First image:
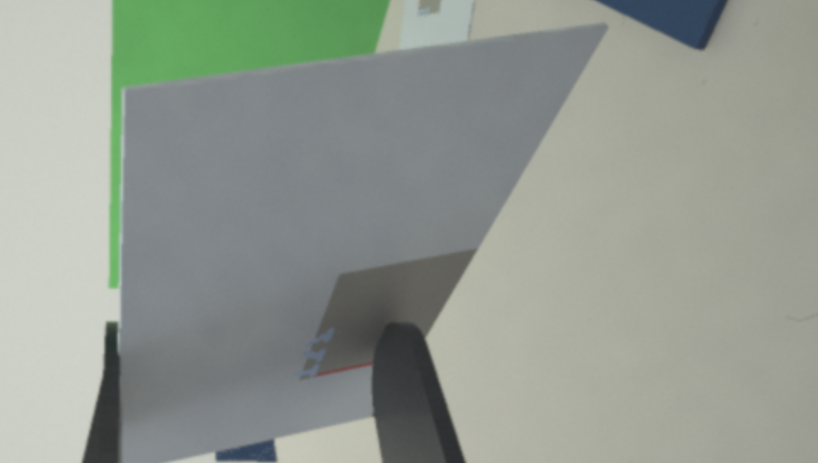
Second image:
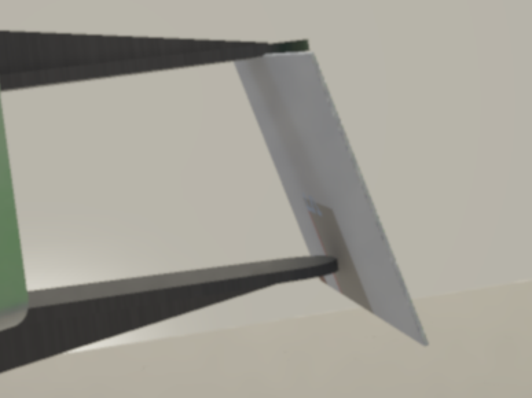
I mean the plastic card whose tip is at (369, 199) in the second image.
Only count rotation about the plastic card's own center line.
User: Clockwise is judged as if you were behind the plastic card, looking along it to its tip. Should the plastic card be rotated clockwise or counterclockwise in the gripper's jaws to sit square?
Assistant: Counterclockwise
